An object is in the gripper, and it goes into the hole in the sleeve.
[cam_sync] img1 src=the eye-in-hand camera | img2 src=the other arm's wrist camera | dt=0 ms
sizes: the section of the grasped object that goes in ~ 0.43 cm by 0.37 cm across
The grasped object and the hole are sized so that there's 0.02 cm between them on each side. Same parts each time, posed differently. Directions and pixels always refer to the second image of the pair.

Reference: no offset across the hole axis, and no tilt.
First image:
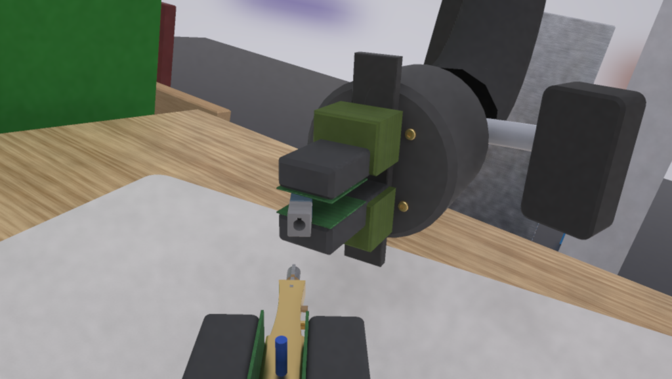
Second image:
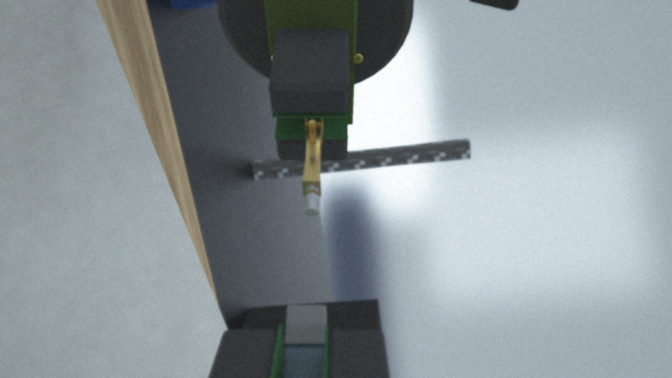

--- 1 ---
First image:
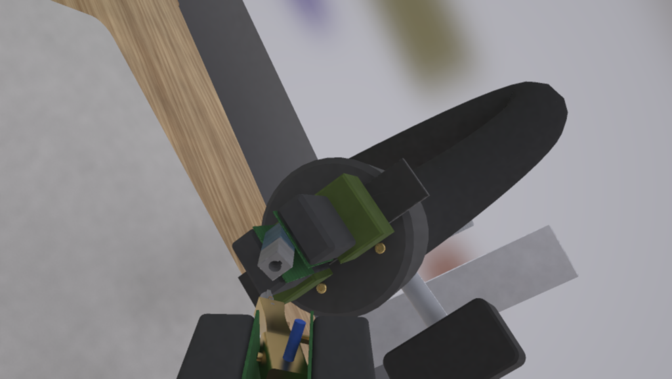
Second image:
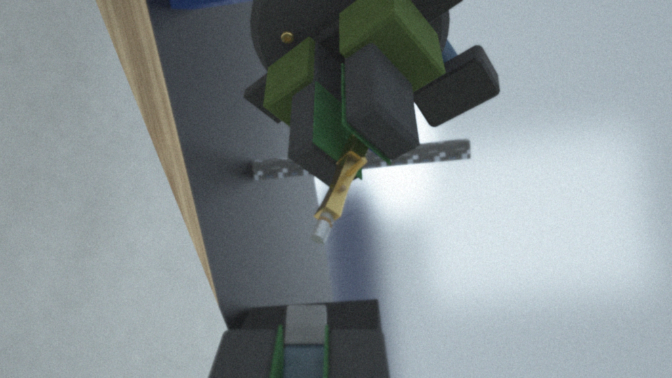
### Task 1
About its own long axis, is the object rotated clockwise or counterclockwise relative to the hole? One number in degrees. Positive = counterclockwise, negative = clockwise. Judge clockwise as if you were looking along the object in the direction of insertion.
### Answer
32
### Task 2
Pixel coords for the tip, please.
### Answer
(316, 239)
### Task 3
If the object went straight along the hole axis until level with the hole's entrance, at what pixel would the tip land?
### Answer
(314, 315)
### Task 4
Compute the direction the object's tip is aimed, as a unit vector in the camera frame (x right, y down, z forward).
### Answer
[-0.31, 0.71, -0.63]
